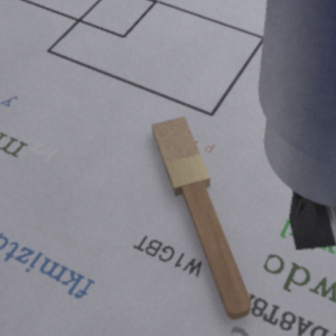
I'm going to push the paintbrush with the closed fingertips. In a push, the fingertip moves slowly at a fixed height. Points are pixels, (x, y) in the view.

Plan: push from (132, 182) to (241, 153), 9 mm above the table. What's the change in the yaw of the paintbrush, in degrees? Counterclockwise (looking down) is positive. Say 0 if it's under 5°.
-41
